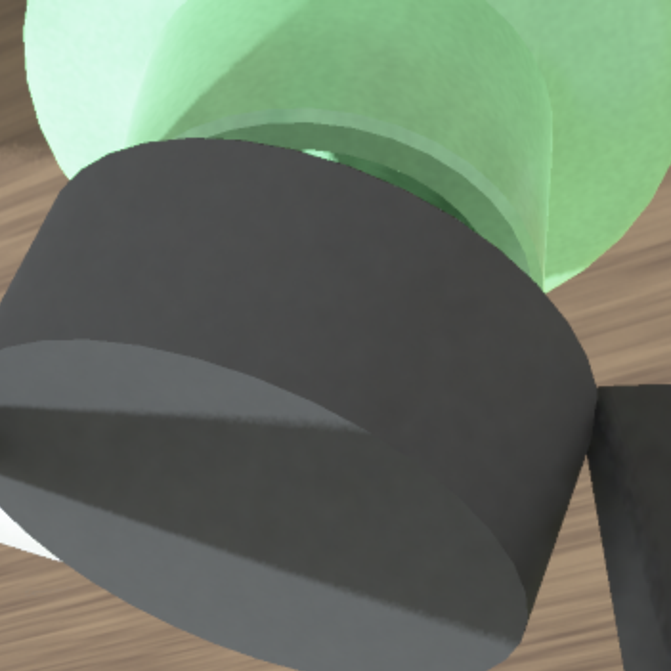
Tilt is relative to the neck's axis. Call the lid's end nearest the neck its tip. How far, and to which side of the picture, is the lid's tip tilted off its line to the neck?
12.2° to the right

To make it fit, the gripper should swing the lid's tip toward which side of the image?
Left

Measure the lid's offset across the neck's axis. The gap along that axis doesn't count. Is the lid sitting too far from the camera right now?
No

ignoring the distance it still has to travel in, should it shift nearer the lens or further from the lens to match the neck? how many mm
further from the lens, 8 mm

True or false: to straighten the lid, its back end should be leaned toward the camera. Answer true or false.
true

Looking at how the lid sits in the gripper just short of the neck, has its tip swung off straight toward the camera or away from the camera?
Its tip has swung 12.4° toward the camera.

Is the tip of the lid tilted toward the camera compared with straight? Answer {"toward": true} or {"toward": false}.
{"toward": true}
